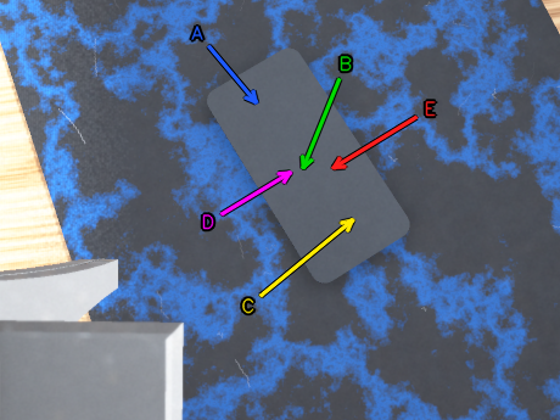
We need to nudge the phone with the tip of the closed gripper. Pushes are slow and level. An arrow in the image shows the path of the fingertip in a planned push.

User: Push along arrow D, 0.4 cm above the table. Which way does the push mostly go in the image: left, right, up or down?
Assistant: right

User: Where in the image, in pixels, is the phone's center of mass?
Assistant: (305, 162)

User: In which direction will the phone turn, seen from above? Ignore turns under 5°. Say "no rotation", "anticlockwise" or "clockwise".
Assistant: no rotation
